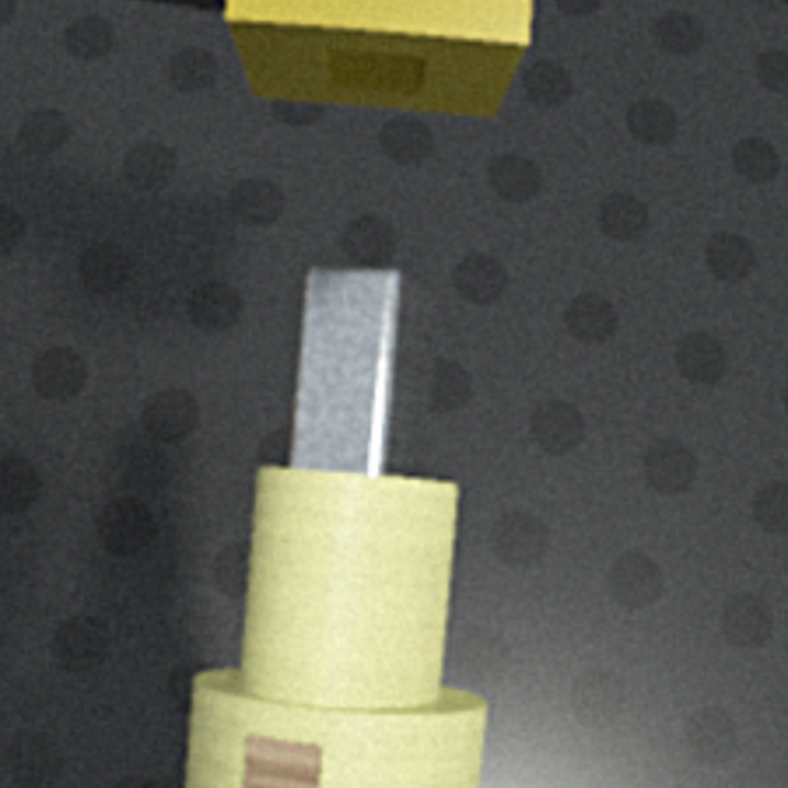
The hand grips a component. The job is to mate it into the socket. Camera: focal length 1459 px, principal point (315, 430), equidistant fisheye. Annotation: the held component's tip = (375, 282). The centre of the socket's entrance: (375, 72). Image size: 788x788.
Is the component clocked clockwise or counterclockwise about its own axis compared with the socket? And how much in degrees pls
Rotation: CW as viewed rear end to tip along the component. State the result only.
18.4° counterclockwise

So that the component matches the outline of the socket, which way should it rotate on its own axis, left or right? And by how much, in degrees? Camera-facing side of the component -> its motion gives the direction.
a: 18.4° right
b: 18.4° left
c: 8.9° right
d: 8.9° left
a

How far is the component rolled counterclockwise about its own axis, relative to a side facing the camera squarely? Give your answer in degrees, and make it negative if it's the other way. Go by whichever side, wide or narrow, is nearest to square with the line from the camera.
18.3

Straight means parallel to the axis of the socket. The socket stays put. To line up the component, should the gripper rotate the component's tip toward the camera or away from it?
Rotate the tip 3.4° toward the camera.

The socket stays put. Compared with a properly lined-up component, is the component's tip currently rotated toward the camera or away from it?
The tip is rotated 3.4° away from the camera.

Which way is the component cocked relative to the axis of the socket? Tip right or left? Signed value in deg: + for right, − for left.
-0.2

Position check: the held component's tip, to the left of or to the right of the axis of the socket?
right

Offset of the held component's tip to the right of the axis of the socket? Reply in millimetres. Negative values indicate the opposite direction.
1.5
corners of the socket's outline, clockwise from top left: (323, 48), (429, 57), (422, 95), (327, 87)
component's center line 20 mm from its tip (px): (354, 528)
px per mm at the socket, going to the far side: 2.8
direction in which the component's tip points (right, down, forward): [0.09, -1.00, 0.04]
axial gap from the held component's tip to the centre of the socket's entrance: 17.2 mm
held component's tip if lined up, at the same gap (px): (357, 280)
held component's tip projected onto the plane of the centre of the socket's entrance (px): (393, 75)
